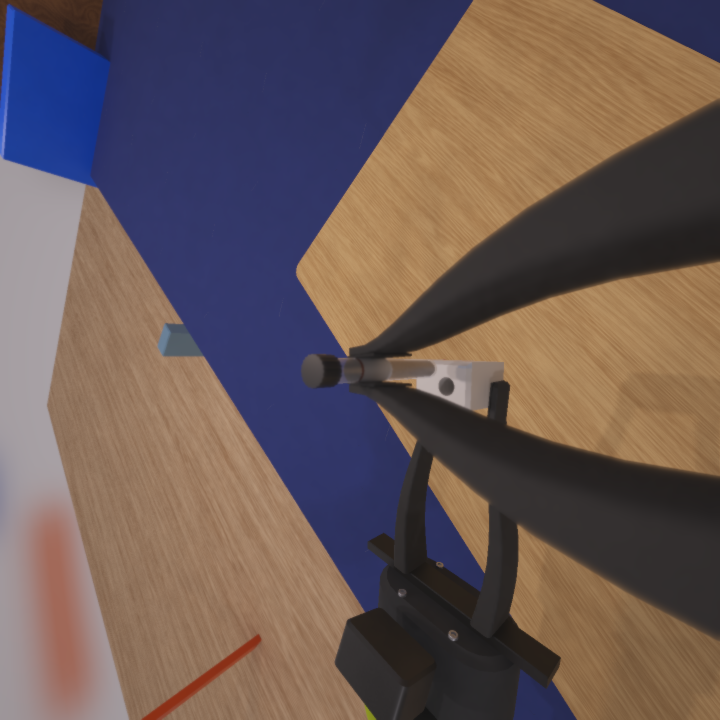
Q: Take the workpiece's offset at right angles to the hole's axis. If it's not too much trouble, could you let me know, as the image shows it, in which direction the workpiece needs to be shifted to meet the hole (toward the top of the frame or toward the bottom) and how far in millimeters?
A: Toward the bottom of the frame, 9 mm
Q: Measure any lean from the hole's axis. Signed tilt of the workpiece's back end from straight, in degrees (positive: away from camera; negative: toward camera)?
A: -7.0°
